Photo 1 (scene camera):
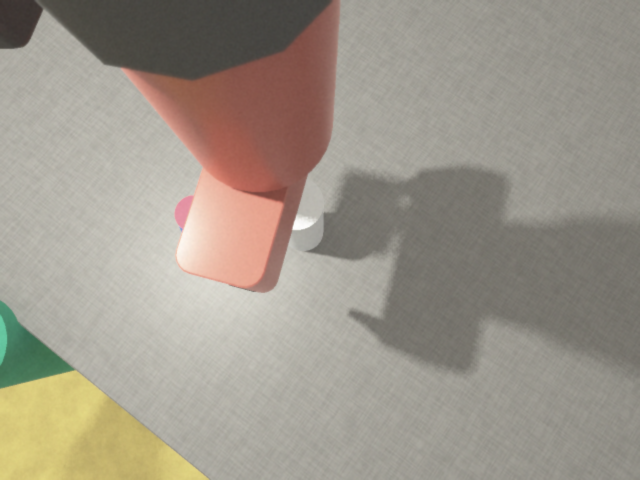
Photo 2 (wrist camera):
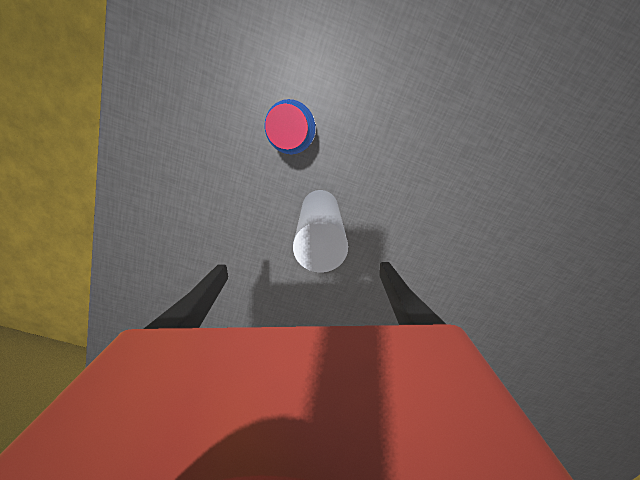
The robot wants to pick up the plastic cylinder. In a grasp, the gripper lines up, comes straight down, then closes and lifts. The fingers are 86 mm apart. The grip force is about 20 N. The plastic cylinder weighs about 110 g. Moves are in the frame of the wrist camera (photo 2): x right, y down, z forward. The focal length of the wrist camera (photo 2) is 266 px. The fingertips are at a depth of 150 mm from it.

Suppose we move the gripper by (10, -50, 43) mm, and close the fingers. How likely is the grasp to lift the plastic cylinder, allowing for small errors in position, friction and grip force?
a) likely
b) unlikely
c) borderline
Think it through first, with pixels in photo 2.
Open fingertips: (262, 195) and (380, 194)
Their height above the table: 80 mm
Way in: clear.
Between the pads: nothing. They close 8 mm to the side of it.
Answer: b

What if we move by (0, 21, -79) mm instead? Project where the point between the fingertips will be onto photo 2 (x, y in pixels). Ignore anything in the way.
(285, 381)

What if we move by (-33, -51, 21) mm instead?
(254, 187)
